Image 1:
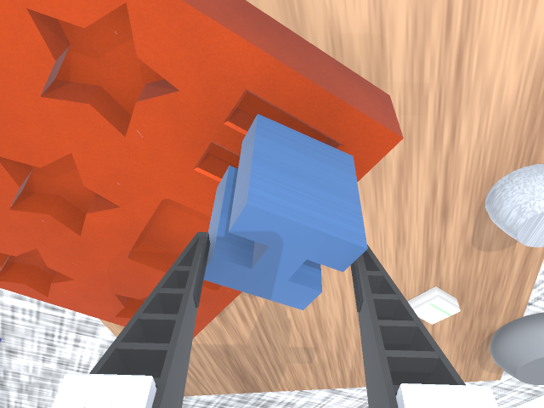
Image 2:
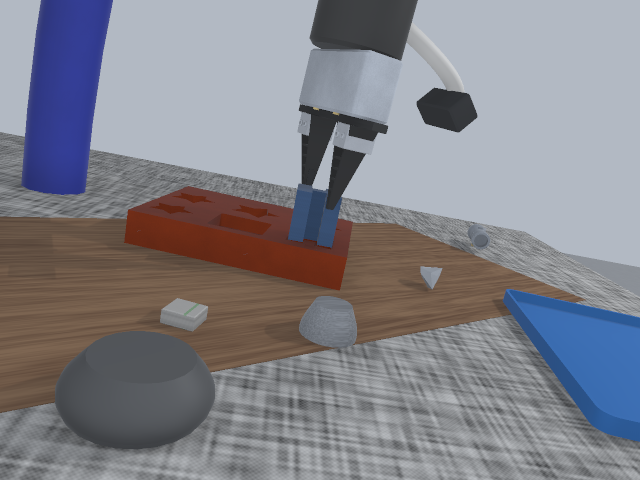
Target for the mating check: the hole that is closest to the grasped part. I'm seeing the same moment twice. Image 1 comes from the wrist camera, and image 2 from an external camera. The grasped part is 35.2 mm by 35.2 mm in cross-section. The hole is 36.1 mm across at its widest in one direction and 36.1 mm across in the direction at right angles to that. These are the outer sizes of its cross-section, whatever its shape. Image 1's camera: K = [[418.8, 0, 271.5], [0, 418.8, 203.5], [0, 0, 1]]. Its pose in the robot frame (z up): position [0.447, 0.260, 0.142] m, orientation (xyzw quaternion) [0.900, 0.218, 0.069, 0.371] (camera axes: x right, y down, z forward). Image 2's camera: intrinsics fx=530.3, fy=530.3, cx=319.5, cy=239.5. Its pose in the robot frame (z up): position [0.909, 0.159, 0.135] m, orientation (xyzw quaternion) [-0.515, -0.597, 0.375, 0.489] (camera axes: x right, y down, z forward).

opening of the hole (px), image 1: (266, 158)
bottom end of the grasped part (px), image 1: (282, 172)
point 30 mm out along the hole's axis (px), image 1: (261, 221)
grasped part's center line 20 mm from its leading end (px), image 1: (280, 213)
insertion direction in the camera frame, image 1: [0.04, -0.70, 0.72]
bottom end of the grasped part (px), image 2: (310, 238)
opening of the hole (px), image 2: (311, 239)
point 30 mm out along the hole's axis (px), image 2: (318, 204)
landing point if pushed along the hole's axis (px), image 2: (309, 240)
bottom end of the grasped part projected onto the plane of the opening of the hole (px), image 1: (282, 168)
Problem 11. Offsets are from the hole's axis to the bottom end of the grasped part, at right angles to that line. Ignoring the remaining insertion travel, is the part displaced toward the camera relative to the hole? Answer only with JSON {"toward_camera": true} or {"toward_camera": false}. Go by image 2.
{"toward_camera": true}
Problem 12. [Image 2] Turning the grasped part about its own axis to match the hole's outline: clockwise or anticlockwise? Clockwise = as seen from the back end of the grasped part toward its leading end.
clockwise
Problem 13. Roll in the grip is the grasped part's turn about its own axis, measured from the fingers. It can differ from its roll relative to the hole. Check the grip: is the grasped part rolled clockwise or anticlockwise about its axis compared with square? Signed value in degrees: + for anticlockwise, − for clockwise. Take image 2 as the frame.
-26
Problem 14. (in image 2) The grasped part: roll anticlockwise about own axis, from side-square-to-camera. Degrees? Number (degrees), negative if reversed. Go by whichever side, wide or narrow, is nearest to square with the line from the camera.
2
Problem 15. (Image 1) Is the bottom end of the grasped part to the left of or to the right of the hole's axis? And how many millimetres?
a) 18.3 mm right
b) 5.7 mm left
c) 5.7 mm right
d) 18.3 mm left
c
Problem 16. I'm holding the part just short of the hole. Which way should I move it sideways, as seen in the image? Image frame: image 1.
Left.
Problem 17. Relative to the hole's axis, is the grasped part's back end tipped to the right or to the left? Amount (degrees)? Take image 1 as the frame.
0°
